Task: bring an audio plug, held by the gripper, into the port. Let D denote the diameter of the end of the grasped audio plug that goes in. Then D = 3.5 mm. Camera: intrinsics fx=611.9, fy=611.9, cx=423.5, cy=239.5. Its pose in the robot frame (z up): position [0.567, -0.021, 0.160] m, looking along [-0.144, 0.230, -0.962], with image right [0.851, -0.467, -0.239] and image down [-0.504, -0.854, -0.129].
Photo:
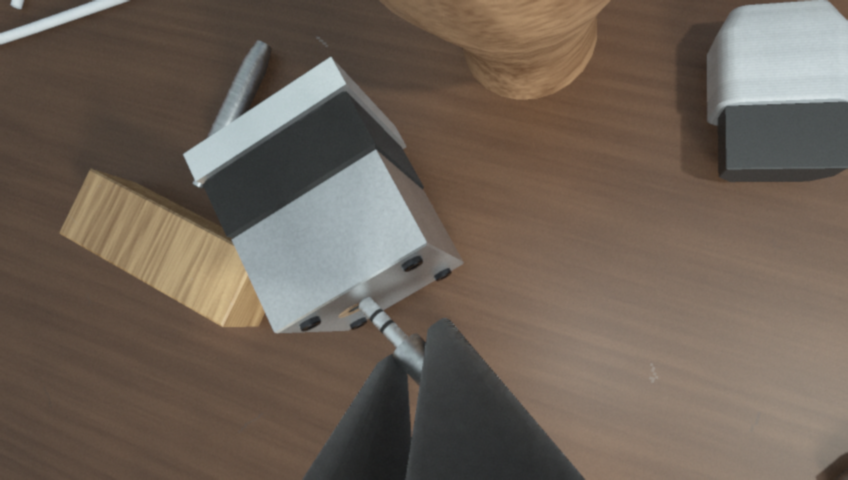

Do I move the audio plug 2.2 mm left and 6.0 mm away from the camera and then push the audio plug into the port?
No. Tilt the audio plug's back end 15° left and 12° away from the camera, pivoting on its leading end. Then make that move, and slide it straight in.
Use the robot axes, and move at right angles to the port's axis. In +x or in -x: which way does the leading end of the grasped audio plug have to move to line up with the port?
-x
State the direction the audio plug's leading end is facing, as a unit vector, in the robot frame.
[-0.31, 0.94, -0.12]
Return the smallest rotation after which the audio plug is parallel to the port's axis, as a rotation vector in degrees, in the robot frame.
[7, 0, -18]
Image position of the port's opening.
(355, 308)
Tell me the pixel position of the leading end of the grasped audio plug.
(363, 301)
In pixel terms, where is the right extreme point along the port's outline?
(363, 304)
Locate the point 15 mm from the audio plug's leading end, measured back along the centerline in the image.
(408, 349)
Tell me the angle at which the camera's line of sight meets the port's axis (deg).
79°
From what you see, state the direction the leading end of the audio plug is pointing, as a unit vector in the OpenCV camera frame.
[-0.67, -0.63, 0.38]
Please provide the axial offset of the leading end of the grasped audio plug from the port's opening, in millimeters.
0.6 mm
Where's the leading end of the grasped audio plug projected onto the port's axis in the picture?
(356, 310)
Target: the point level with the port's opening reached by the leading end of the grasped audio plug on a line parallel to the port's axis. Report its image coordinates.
(362, 299)
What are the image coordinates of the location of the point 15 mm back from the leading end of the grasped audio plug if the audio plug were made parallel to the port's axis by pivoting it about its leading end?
(394, 362)
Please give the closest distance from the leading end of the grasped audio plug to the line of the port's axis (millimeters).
6.4 mm
